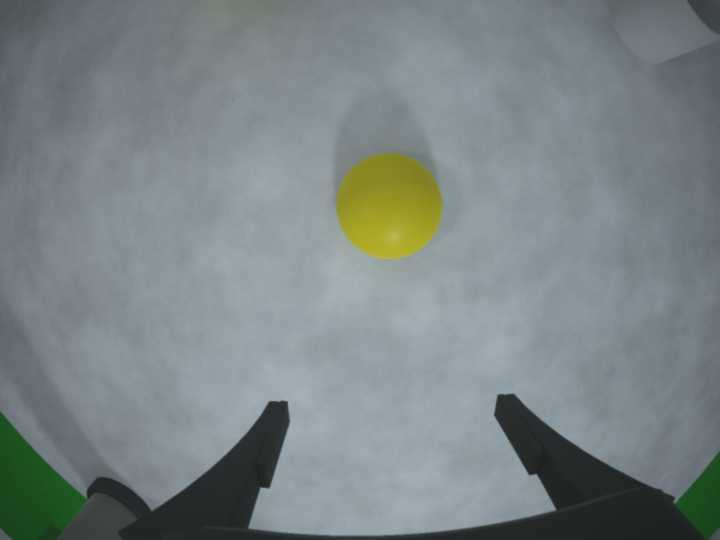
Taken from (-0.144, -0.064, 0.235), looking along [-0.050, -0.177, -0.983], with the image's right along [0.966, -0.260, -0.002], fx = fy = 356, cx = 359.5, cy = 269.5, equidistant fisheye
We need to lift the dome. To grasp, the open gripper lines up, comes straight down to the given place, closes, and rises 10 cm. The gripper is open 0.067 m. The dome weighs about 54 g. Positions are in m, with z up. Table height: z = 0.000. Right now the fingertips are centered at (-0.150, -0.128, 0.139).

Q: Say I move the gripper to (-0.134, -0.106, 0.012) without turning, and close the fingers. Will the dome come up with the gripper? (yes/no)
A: no
